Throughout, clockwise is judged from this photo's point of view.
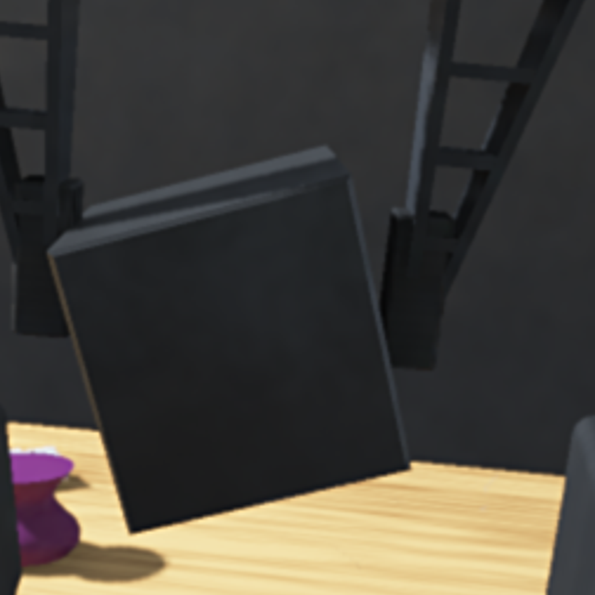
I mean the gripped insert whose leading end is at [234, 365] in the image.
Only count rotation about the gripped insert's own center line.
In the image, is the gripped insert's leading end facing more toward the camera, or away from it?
Toward
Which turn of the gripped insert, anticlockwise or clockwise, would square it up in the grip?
Clockwise
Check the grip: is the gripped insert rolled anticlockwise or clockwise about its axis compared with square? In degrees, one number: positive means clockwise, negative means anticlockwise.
-19
